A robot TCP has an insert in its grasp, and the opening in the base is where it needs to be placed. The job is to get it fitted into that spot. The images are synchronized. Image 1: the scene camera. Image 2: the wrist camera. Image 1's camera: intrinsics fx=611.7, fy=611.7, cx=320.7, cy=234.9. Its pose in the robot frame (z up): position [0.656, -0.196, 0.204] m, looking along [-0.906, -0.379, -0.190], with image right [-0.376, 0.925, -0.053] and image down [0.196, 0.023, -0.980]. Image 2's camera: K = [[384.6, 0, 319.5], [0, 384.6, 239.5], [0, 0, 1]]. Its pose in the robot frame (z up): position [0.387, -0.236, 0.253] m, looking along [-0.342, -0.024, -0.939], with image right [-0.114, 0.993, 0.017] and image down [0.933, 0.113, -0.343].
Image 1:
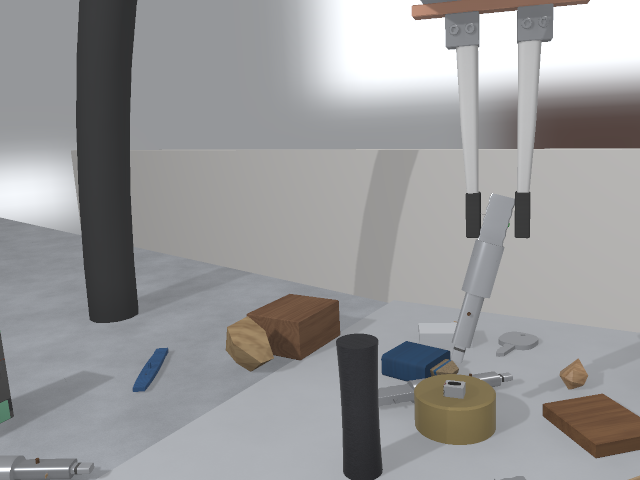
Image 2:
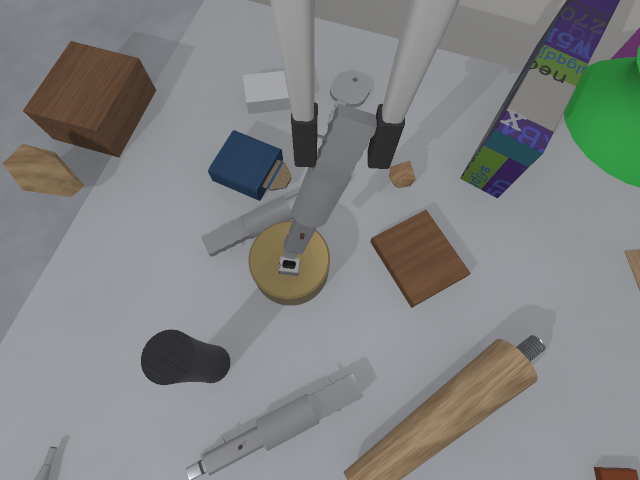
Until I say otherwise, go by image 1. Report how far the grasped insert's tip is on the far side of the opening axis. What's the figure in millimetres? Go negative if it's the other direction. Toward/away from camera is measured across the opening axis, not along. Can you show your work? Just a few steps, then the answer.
Image 1: leading end at (456, 361), opening at (454, 383)
Image 2: leading end at (289, 255), opening at (289, 264)
Let g be the gap along the axis, d the offset away from image 1's camera, and s the offset to the right in image 1
s ≈ 1.1 mm
In image 1 it looks 12.4 mm out along the axis: 0.91 g + 0.42 d = 12.4
In image 2 it looks 4.5 mm out along the axis: 0.29 g + 0.95 d - 0.15 s = 4.5
Solving: g = 13.2 mm, d = 0.9 mm
Final answer: 0.9
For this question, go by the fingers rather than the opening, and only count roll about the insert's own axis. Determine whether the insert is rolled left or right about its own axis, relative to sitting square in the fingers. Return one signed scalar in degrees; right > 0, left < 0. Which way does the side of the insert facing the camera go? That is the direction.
-5
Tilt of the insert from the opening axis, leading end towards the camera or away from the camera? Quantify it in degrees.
towards, 9°
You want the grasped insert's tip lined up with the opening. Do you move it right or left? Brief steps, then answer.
Leading end at (456, 361), opening at (454, 383)
Gap along the axis ≈ 13.2 mm
Pushed straight in, it lands at (456, 382)
Its miss has a component of 2.0 px right
Scale that way ≈ 1.81 px/mm
Offset = 2.0 / 1.81 = 1.1 mm
Final answer: left
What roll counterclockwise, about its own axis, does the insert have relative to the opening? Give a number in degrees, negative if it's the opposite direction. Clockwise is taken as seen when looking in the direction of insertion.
0
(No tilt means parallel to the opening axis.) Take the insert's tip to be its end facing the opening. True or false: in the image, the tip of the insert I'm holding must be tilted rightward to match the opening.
True
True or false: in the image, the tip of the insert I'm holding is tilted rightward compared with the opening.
False
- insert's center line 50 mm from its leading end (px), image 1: (480, 276)
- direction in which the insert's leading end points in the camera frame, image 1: [-0.25, 0.96, 0.10]
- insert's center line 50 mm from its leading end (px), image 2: (316, 200)
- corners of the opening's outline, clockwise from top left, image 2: (283, 260), (295, 261), (294, 268), (282, 267)
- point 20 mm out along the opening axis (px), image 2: (286, 253)
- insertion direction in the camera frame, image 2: [-0.02, 0.34, 0.94]
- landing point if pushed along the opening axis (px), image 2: (291, 262)
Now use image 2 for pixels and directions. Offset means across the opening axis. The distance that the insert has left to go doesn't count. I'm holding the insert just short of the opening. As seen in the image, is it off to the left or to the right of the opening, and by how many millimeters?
To the right, 1.2 mm
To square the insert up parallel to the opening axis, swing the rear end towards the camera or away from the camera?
towards
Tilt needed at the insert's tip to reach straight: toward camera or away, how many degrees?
Away, 6°
